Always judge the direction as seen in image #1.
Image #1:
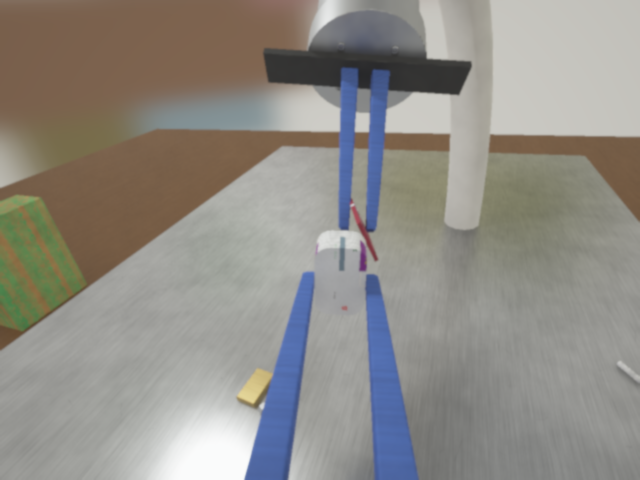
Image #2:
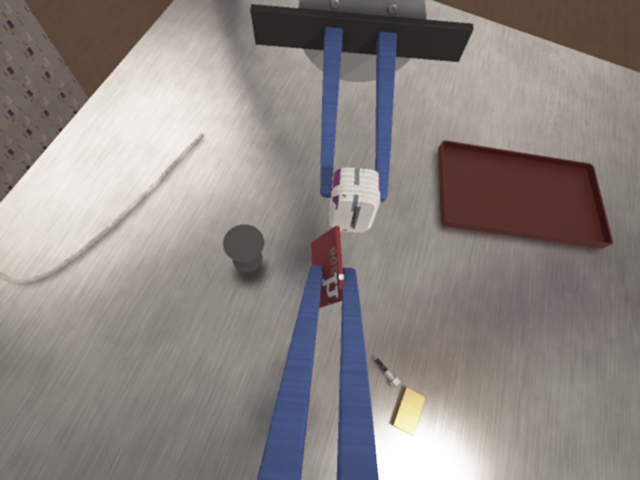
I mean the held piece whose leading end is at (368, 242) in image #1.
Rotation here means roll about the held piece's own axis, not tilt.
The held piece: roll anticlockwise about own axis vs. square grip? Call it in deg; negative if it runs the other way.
29
